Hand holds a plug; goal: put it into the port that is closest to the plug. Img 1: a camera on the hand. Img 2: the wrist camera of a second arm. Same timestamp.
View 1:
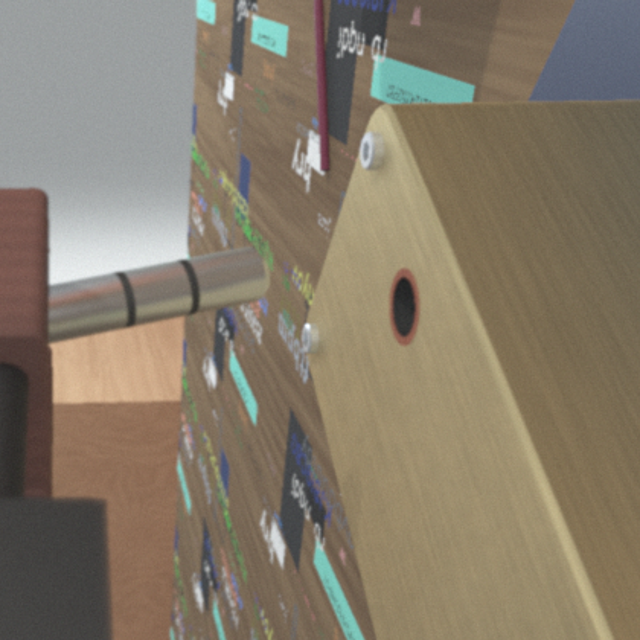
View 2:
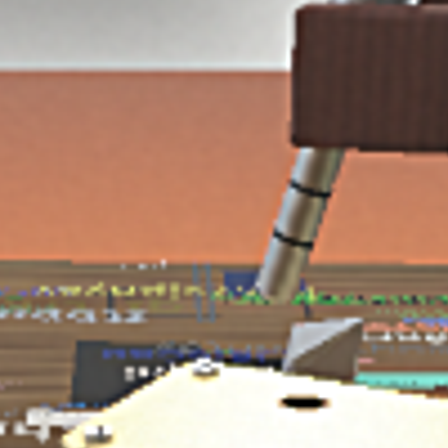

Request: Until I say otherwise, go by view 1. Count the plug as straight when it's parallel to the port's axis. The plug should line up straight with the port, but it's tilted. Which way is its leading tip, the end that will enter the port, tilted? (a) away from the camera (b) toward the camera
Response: a

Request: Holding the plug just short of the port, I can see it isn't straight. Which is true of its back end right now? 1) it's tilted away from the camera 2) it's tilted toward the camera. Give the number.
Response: 2

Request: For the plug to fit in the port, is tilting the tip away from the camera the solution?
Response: No

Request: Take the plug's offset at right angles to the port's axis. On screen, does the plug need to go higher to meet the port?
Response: No

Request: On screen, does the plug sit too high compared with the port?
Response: Yes

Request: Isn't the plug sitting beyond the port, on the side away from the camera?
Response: Yes

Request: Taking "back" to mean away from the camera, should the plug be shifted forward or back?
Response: forward

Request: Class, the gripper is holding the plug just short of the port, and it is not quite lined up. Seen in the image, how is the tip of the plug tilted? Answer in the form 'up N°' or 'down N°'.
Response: up 10°
